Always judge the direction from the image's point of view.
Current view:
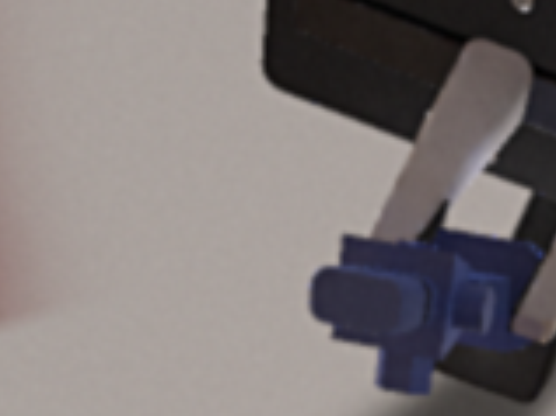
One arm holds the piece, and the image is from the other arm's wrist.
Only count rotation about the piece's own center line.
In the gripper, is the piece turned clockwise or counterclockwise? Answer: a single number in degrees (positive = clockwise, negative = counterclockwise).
-11
